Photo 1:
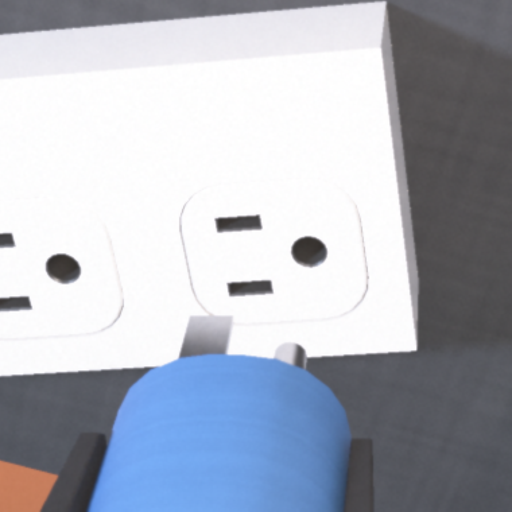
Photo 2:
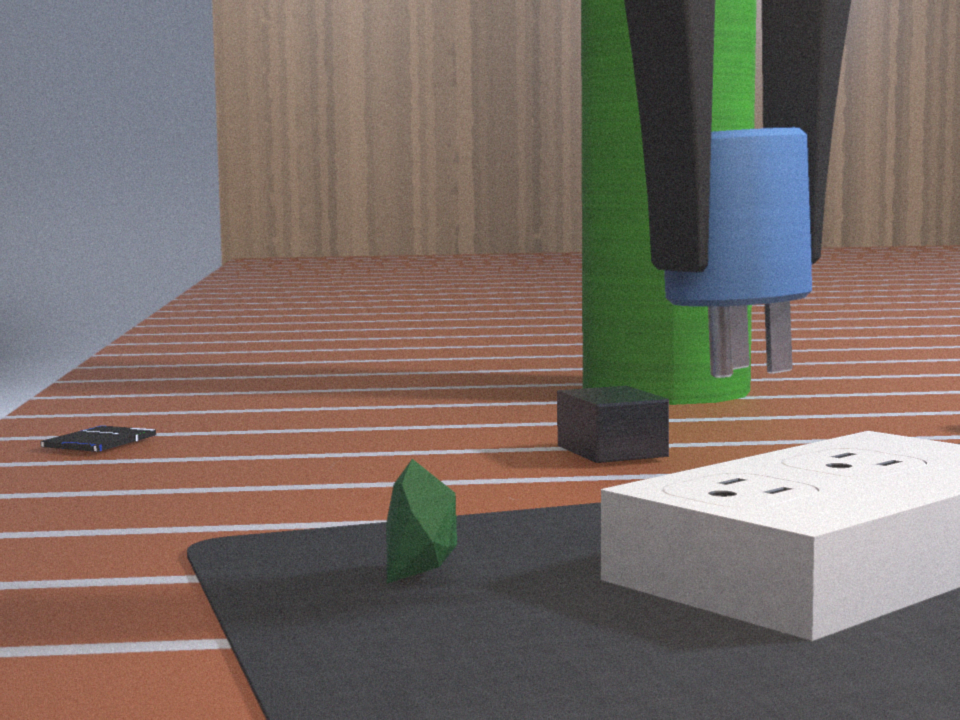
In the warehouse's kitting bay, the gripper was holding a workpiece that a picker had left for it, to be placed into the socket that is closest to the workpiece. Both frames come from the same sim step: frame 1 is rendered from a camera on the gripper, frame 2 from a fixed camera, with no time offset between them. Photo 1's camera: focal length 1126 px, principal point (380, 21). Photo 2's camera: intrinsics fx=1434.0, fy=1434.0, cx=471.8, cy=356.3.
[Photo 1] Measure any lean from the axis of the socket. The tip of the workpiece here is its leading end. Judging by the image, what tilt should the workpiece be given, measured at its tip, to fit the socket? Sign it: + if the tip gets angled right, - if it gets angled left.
2°
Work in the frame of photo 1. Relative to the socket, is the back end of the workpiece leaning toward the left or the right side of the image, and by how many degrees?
Toward the right side, 2 degrees
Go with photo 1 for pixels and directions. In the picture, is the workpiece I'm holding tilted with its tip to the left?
Yes
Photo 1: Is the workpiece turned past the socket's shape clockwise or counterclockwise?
clockwise
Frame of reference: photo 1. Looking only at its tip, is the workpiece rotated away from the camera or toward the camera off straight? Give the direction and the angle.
Toward the camera, 2°
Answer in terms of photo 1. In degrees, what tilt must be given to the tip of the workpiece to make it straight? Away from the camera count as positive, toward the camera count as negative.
+2°
